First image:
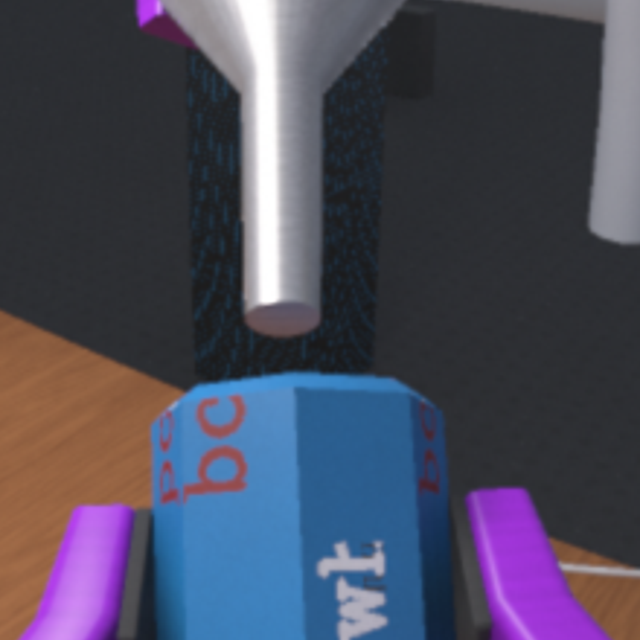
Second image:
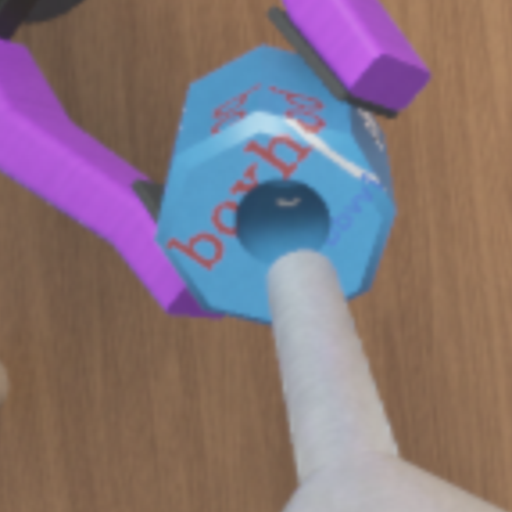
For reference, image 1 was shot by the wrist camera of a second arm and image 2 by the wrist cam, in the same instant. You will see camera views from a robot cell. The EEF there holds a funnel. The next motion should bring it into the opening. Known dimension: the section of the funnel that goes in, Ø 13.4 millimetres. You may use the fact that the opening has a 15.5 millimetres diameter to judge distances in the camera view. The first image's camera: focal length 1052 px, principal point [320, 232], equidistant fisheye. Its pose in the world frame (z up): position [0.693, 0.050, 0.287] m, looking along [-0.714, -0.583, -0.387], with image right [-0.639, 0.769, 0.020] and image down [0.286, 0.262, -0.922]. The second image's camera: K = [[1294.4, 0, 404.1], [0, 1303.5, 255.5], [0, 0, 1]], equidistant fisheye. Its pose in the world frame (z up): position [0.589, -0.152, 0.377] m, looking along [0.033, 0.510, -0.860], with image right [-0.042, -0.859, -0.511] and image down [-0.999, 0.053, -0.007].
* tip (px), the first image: [282, 318]
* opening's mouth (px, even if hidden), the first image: [281, 403]
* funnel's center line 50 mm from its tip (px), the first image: [281, 59]
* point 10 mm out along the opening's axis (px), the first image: [279, 333]
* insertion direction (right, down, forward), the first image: [0.05, 0.93, -0.36]
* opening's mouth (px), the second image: [282, 222]
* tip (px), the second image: [301, 280]
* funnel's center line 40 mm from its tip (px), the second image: [349, 467]
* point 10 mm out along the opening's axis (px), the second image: [281, 252]
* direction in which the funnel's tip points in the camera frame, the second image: [-0.21, -0.58, 0.79]
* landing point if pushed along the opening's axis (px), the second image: [300, 239]
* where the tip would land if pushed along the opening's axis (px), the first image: [286, 409]
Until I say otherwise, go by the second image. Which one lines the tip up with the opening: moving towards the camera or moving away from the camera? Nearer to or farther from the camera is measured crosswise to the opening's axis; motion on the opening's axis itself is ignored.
towards
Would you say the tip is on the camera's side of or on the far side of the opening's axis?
far side
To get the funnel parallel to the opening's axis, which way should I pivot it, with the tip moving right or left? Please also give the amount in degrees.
right, 8°
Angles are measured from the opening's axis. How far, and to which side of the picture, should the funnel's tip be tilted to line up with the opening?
8° to the right
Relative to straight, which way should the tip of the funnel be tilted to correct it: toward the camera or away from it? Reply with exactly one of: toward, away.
away
